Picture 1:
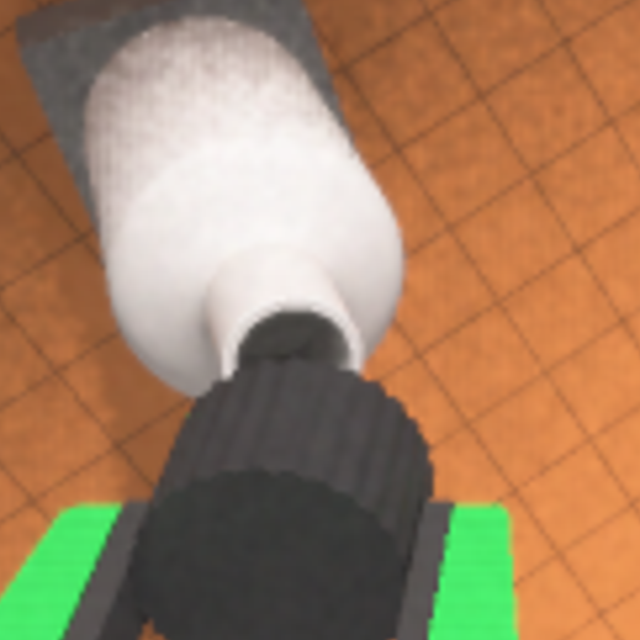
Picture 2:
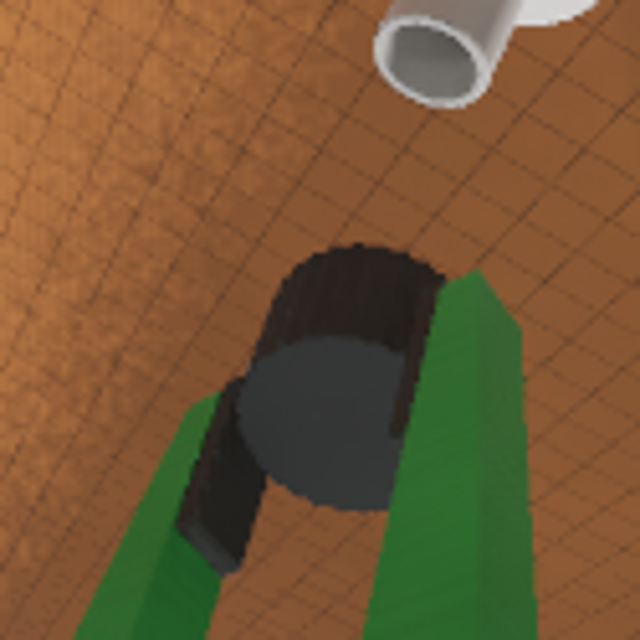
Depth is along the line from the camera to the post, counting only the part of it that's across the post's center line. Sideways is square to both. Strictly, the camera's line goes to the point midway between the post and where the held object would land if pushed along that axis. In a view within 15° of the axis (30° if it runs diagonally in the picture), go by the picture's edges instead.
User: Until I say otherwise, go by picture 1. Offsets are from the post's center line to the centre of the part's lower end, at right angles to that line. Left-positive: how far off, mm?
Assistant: 2.0 mm
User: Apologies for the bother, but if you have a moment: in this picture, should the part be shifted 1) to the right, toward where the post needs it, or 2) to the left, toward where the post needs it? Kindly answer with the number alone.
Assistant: 1
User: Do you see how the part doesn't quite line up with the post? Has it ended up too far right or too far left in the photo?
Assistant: It's ended up too far left.
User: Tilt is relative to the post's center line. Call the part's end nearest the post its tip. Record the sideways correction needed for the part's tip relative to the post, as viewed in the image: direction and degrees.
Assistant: Left, 20°
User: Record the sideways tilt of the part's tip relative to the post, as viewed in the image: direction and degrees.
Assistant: Right, 20°
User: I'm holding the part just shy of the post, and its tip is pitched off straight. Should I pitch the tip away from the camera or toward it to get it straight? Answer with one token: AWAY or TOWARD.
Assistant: AWAY
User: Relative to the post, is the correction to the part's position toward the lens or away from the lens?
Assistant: Away from the lens
